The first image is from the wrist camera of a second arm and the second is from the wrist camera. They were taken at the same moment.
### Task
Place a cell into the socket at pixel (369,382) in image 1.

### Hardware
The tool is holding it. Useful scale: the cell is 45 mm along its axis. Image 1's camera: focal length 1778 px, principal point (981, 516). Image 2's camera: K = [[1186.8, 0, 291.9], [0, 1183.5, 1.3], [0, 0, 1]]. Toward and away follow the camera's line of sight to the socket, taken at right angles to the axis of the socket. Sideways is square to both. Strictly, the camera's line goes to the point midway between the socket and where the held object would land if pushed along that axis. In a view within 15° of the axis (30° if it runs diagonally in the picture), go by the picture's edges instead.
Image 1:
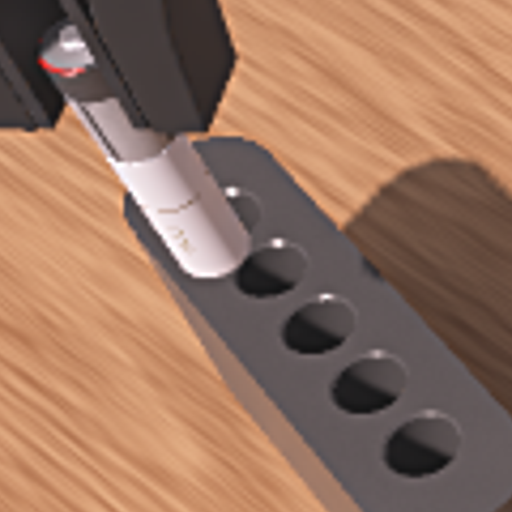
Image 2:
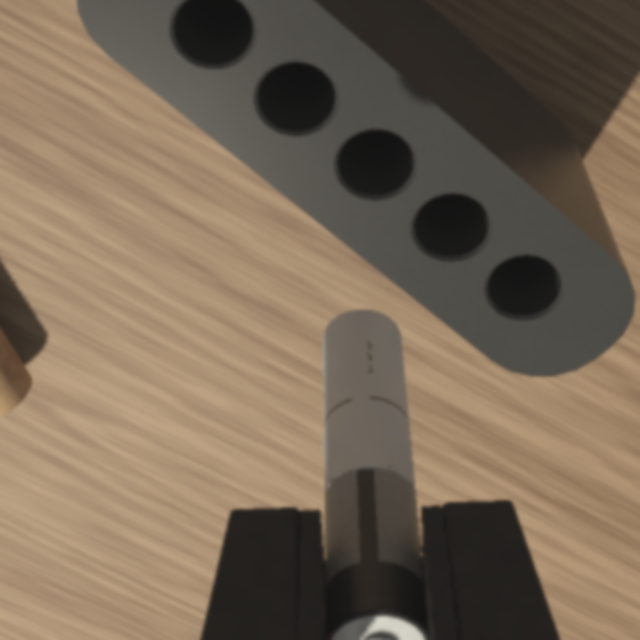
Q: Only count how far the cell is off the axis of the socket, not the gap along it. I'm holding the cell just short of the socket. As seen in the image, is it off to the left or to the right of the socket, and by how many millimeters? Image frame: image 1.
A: To the left, 10.9 mm
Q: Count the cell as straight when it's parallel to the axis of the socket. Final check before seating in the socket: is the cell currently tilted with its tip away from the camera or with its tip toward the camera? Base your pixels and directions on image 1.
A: It is tilted with its tip 4° away from the camera.
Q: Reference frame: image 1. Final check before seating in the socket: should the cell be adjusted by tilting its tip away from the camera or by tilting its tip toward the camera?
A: It should be adjusted by tilting its tip 4° toward the camera.
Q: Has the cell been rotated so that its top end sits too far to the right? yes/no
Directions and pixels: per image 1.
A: no
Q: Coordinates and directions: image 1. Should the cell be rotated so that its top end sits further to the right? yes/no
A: yes
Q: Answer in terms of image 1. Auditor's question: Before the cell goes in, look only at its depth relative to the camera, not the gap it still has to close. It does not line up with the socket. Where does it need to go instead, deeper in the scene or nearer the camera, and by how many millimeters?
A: Nearer the camera, 10.4 mm
